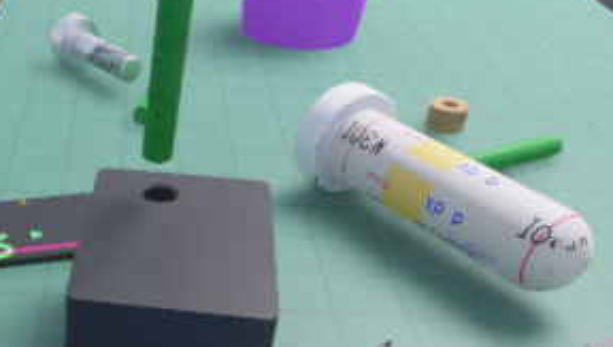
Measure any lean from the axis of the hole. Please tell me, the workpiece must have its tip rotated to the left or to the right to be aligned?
To the right.
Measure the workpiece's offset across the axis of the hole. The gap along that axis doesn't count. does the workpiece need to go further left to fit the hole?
no
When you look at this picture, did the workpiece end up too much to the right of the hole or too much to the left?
left
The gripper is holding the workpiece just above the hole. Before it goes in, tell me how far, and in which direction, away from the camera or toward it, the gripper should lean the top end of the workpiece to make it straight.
9 degrees, away from the camera
